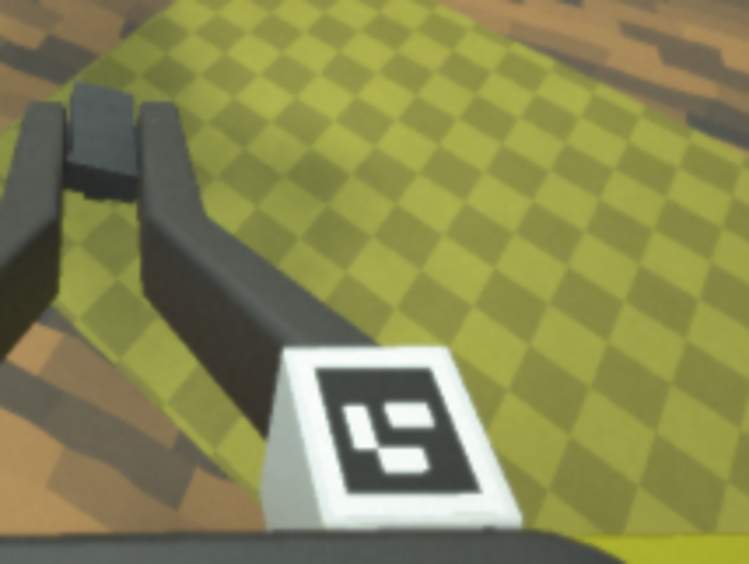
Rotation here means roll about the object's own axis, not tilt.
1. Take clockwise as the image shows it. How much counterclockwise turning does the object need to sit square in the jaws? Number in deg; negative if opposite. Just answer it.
16
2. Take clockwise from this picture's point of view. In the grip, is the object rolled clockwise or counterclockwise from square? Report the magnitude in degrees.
16 degrees clockwise
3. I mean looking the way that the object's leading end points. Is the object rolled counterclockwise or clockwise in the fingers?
Clockwise
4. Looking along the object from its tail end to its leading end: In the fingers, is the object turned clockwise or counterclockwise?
Clockwise
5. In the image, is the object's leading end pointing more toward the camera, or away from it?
Away
